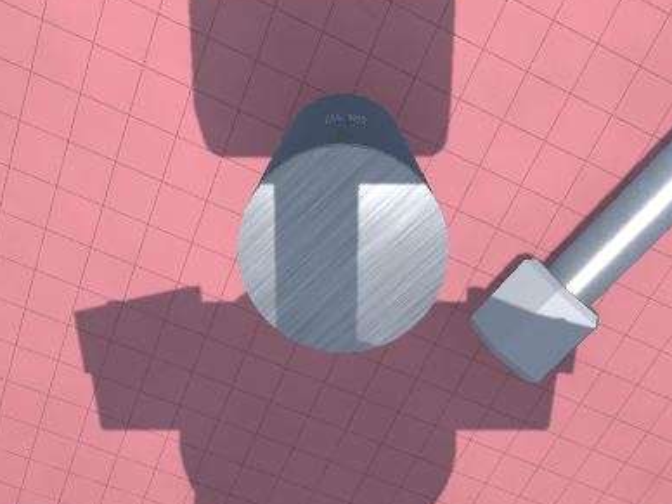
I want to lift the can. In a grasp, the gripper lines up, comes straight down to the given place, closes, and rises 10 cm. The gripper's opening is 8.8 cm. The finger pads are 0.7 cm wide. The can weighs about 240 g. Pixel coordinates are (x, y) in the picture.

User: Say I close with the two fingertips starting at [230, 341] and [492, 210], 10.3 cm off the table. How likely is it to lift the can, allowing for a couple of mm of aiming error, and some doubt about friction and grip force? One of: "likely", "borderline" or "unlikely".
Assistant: borderline
